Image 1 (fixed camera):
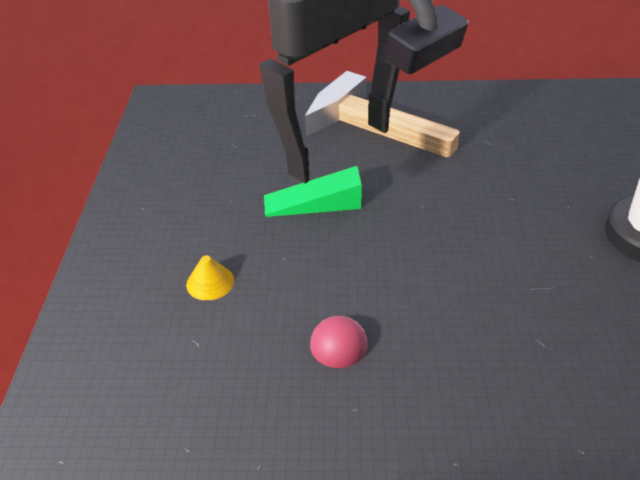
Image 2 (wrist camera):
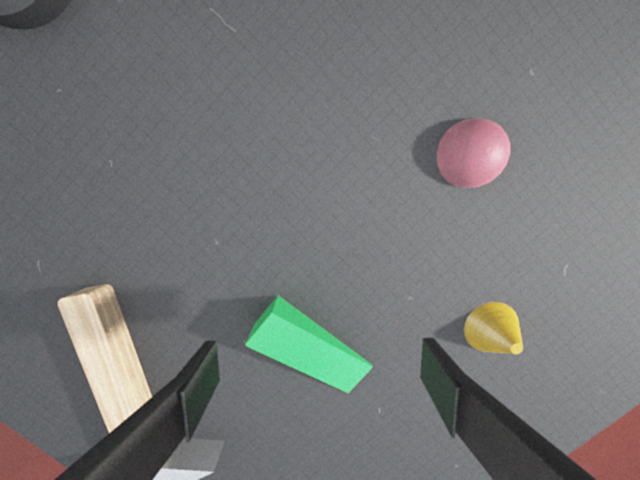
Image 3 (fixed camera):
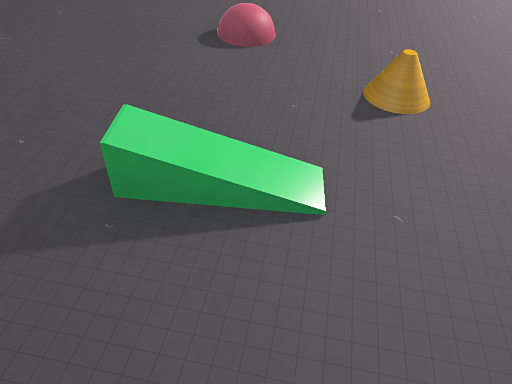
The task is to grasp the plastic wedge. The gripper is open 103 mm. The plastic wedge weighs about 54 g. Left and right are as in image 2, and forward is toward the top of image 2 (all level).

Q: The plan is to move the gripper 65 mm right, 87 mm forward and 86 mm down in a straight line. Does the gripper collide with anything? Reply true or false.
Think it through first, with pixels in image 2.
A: Path of the gripper's tip: (320, 359) to (406, 184)
Height above the table: 94 mm to 8 mm
After 125 mm, a finger hits the dome at (478, 179).
Answer: true
